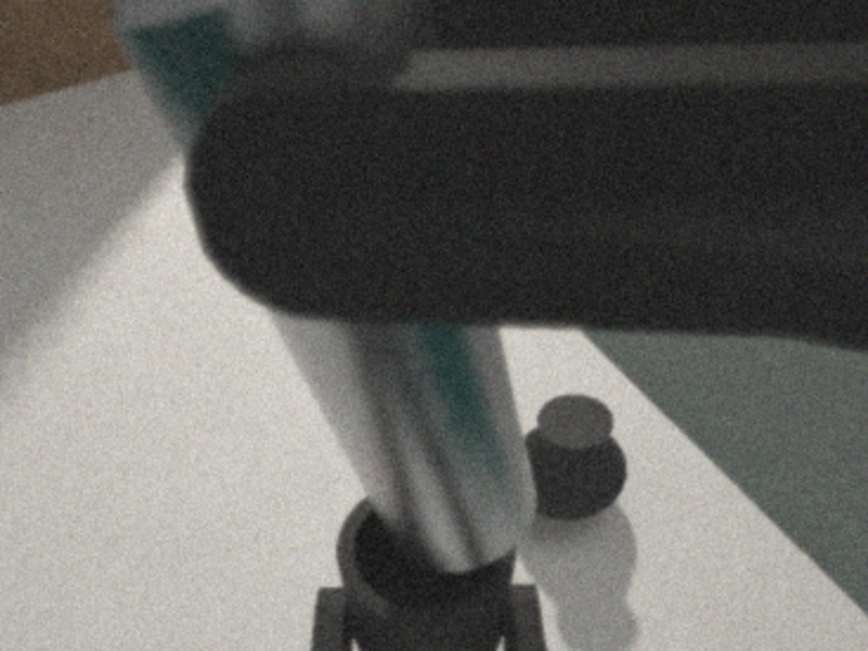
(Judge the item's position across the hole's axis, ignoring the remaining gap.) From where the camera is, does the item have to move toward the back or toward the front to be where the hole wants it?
front

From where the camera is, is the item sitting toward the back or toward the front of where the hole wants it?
back

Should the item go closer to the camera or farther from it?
Closer

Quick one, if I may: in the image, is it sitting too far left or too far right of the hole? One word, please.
right

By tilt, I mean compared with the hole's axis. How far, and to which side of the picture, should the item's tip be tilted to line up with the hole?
15° to the left

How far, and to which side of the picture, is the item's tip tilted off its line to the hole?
15° to the right

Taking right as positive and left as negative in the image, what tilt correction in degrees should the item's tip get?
-15°
